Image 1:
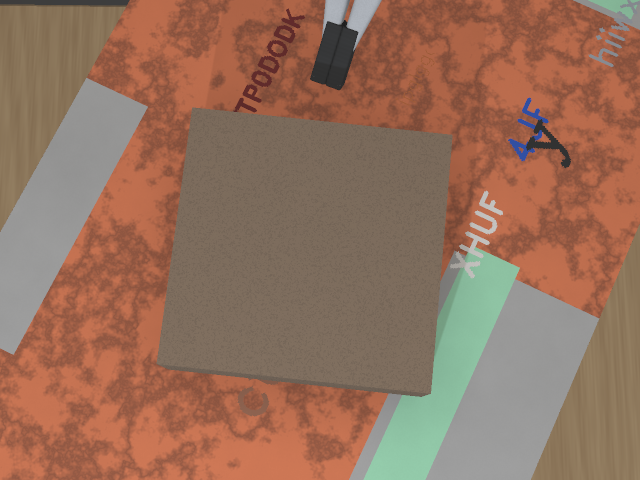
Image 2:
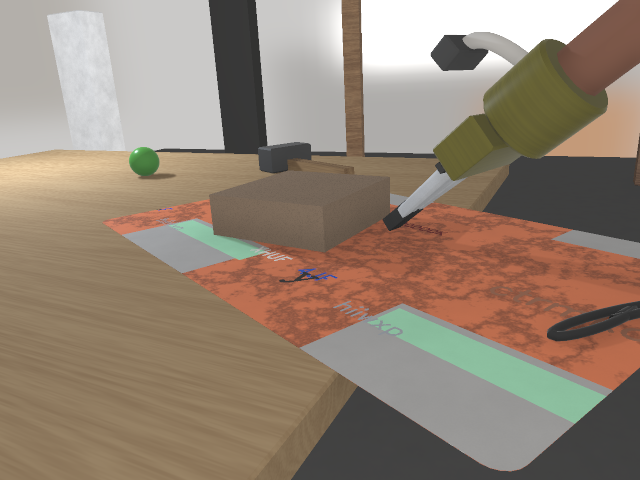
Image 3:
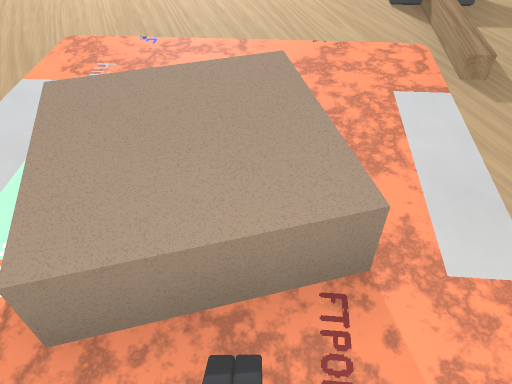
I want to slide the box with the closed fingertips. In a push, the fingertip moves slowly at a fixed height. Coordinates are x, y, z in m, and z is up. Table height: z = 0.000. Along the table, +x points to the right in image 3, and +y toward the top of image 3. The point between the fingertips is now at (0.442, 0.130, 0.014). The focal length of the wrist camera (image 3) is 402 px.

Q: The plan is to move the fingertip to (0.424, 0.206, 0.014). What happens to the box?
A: It slides along with almost no turn.
